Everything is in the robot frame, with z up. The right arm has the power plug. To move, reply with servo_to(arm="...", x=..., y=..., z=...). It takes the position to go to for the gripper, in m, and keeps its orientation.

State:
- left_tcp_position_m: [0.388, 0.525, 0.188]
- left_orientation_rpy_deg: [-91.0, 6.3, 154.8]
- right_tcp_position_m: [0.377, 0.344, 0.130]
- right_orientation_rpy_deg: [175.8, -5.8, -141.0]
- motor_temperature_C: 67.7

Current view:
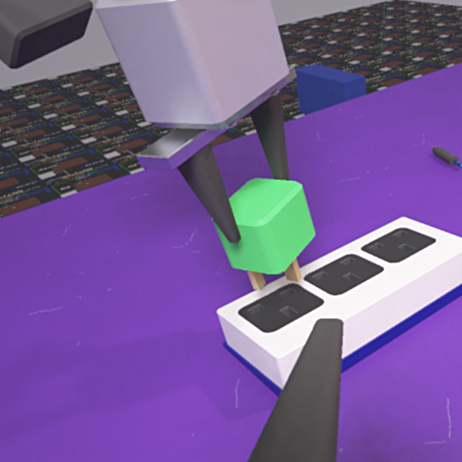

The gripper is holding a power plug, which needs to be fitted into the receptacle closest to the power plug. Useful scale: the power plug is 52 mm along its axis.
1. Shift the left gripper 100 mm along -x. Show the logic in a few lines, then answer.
Now at [0.388, 0.525, 0.188]
Move by [-0.100, 0.000, 0.000]
x: 0.388 - 0.100 = 0.288
y: 0.525 + 0.000 = 0.525
z: 0.188 + 0.000 = 0.188
=> servo_to(arm="left", x=0.288, y=0.525, z=0.188)
